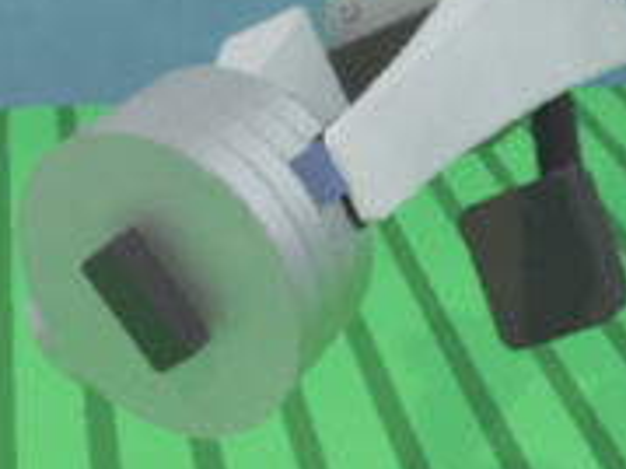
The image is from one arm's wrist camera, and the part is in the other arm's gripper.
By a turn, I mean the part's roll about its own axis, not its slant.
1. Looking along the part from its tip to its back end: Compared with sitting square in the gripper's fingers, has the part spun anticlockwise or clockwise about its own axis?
Anticlockwise
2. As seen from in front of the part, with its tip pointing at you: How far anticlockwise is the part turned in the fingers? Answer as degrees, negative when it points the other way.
8
